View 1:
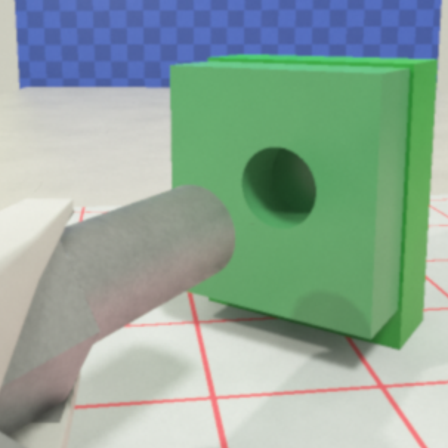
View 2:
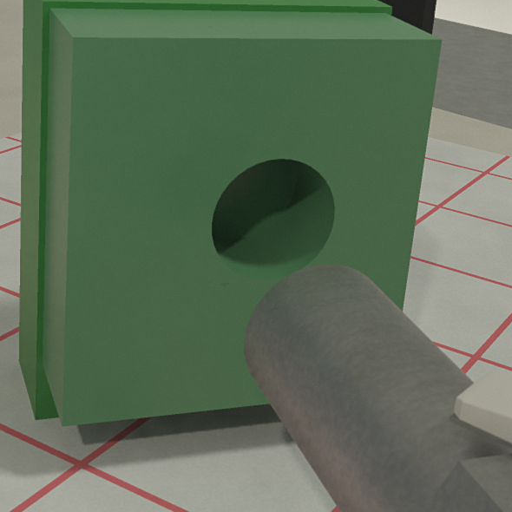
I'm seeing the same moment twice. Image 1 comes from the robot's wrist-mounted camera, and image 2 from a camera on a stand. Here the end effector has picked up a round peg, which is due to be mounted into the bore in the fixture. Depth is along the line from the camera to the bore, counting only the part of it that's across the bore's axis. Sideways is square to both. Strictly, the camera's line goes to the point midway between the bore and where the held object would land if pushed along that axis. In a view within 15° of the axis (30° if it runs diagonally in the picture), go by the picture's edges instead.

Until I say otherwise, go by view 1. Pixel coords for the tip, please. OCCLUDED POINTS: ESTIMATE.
(199, 229)
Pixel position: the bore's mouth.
(277, 188)
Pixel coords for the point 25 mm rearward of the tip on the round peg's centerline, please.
(142, 255)
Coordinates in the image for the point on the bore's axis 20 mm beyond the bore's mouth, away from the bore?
(245, 202)
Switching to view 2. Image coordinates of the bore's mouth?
(274, 220)
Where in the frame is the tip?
(311, 328)
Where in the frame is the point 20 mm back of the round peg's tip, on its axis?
(361, 389)
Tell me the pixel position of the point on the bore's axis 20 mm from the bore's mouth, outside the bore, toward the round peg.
(312, 262)
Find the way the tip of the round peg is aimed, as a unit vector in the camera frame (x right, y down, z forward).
[-0.32, -0.34, 0.88]
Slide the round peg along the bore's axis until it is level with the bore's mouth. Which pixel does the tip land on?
(244, 245)
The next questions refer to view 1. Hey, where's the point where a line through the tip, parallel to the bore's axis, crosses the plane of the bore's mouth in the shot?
(261, 200)
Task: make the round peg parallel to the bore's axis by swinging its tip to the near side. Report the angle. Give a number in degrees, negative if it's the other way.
0
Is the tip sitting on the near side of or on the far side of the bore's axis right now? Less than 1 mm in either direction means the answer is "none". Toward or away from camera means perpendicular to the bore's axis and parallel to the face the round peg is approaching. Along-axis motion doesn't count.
Far side
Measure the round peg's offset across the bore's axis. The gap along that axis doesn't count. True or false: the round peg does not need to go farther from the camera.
True
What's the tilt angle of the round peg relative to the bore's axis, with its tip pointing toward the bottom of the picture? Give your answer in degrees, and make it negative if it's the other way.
0
